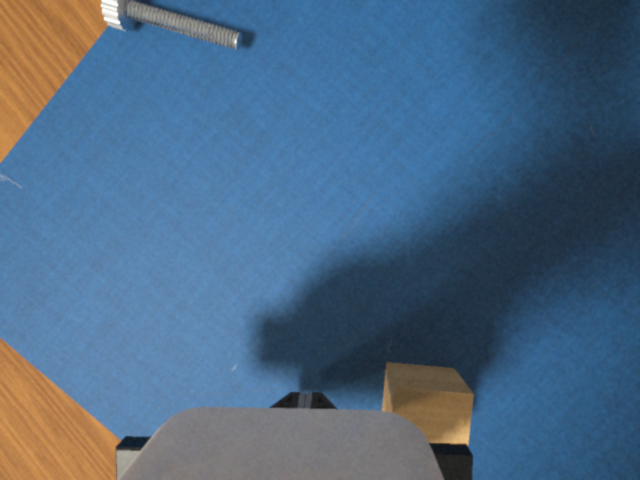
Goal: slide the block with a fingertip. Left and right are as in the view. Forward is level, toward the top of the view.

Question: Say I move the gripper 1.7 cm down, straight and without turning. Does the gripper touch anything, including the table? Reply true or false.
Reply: true

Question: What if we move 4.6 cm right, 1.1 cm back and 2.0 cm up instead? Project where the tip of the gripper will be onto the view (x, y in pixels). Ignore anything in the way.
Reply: (449, 462)

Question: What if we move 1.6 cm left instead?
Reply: (263, 397)
